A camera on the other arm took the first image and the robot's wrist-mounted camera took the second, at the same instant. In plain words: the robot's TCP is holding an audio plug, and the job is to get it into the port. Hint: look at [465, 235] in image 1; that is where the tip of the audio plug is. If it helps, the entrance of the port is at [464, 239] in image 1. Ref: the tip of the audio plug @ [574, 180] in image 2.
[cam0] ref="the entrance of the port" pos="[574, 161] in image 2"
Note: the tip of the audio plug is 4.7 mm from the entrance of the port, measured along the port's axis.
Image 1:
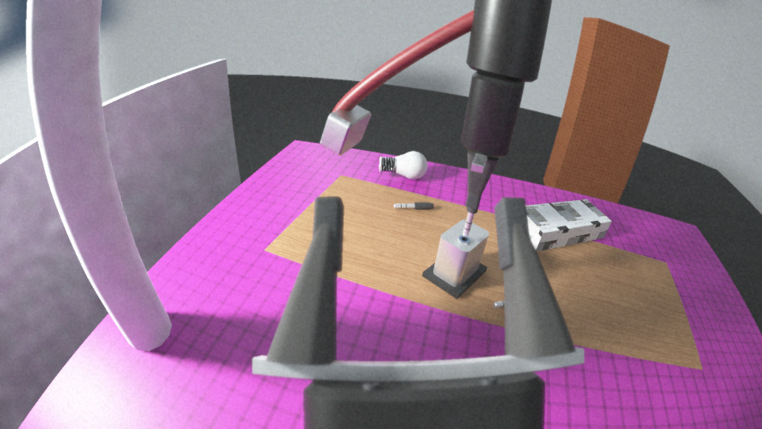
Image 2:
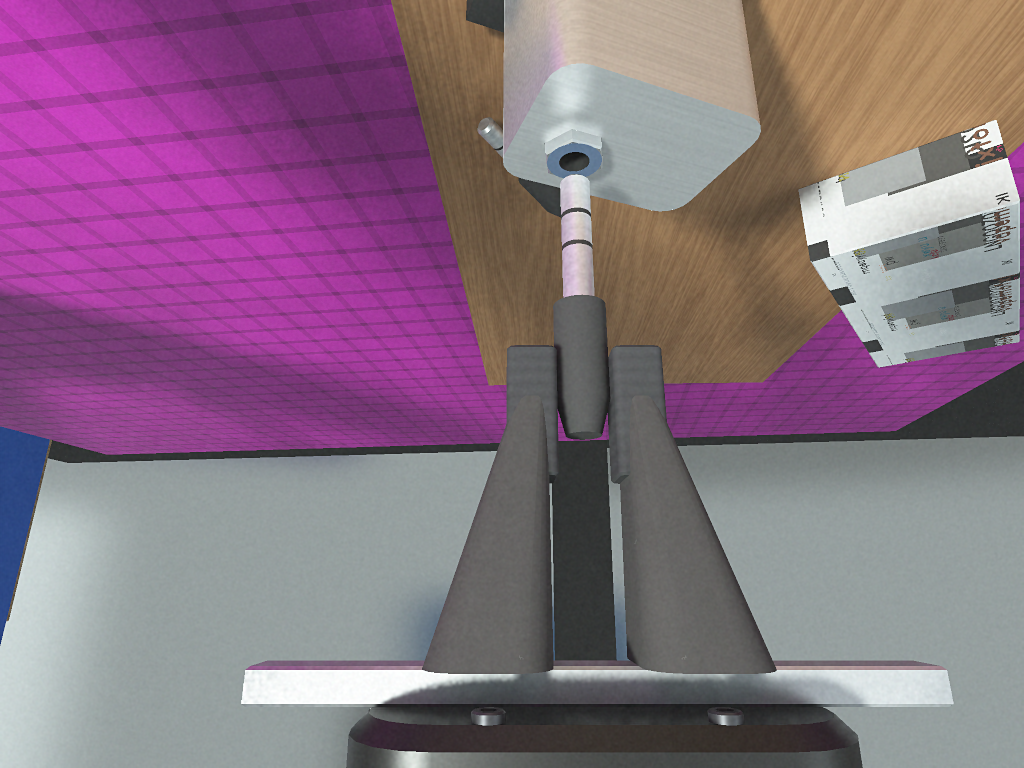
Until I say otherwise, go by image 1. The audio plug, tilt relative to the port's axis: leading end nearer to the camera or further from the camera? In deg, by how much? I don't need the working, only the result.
Nearer, 0.1°

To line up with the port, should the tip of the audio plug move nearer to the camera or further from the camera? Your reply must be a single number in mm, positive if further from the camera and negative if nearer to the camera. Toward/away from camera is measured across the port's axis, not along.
0

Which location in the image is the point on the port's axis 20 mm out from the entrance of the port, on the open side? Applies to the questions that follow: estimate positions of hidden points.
[468, 223]

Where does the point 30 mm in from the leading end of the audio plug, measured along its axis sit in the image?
[472, 210]

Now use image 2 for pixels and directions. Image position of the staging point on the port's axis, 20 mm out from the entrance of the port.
[577, 241]

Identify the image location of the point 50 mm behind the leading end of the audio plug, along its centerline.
[582, 401]

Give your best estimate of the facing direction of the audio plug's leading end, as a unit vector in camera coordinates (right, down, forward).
[0.00, -0.95, 0.31]

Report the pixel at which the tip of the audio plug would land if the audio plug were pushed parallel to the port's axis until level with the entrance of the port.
[574, 161]

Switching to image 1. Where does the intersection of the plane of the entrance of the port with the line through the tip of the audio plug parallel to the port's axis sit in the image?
[464, 239]

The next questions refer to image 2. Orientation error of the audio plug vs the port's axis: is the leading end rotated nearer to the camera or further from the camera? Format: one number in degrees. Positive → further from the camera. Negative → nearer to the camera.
-0.4
